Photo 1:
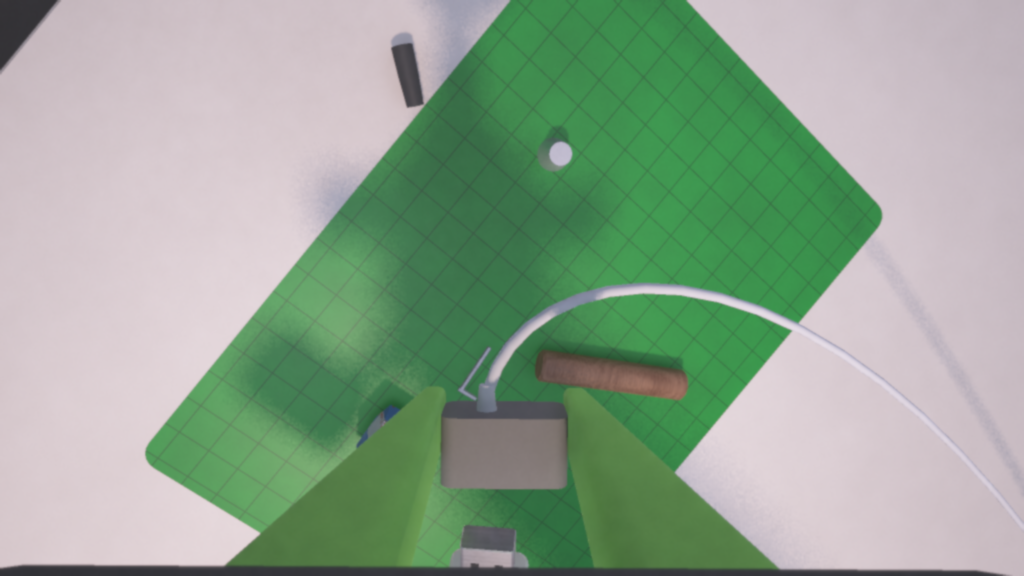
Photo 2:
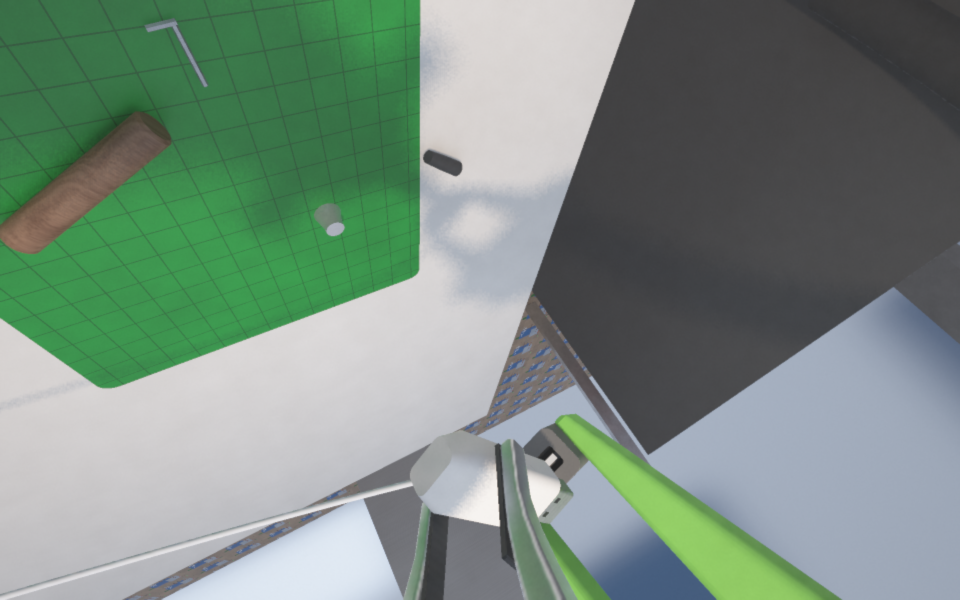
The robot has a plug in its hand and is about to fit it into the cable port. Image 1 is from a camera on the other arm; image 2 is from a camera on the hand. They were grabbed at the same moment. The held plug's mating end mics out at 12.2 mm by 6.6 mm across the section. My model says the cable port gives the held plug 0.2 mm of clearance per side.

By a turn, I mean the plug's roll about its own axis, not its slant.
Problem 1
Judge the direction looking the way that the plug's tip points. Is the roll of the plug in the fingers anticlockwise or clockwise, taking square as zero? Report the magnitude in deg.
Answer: 13° anticlockwise
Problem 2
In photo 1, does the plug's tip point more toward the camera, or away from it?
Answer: toward
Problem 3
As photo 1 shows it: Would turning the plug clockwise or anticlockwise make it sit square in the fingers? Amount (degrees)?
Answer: 13° anticlockwise
